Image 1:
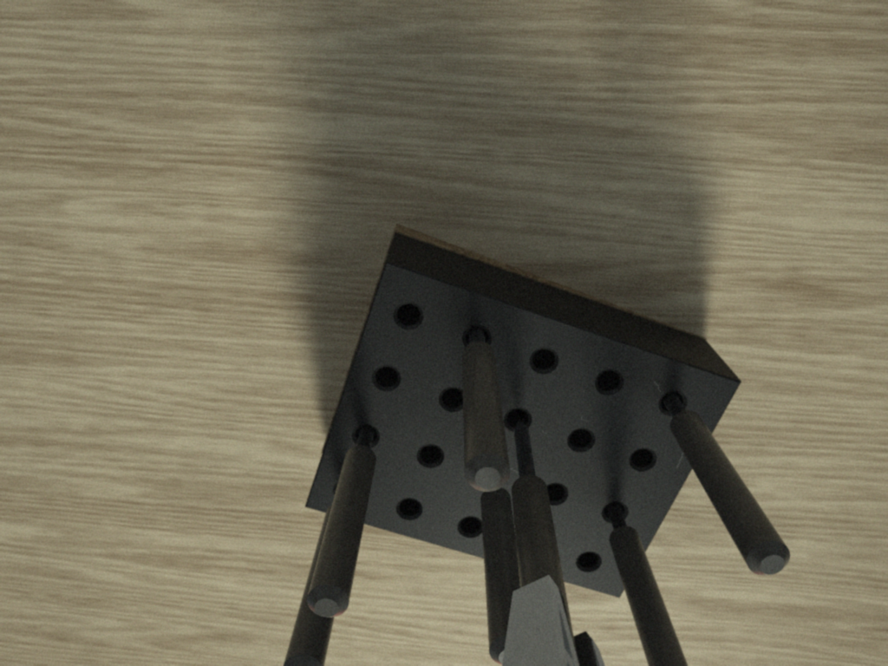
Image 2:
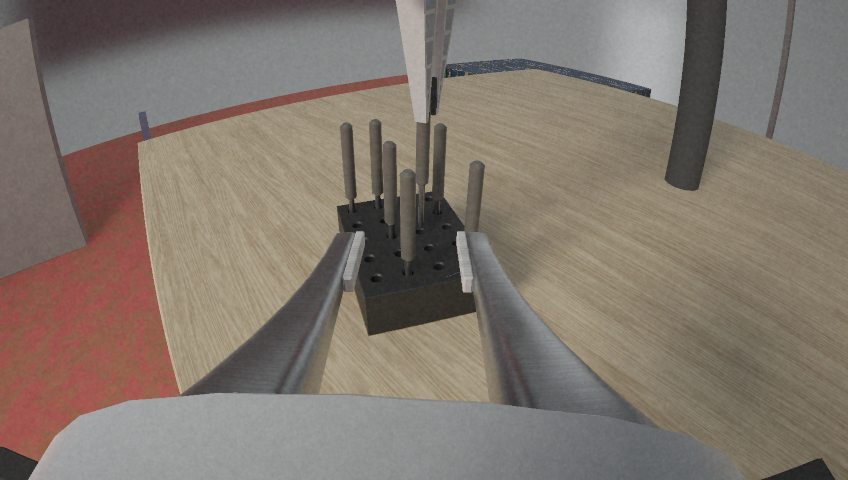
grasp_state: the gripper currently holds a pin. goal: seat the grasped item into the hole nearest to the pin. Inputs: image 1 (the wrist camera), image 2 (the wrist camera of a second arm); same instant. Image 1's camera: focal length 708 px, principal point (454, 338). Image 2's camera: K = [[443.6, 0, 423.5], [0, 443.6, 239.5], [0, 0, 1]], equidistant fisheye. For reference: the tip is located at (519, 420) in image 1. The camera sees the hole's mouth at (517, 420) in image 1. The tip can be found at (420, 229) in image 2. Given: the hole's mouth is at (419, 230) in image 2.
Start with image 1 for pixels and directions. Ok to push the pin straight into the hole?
Yes. It's lined up and straight, so guide it straight in.
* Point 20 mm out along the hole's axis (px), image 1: (523, 455)
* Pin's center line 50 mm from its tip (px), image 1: (533, 519)
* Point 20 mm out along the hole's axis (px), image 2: (419, 207)
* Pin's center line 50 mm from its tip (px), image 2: (422, 165)
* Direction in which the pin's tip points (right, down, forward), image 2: [-0.02, 0.83, 0.56]
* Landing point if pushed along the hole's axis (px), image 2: (420, 230)
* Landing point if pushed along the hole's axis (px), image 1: (519, 417)

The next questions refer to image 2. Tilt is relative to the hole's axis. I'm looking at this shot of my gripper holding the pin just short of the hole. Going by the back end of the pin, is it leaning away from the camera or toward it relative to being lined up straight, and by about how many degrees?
Away from the camera, 2°
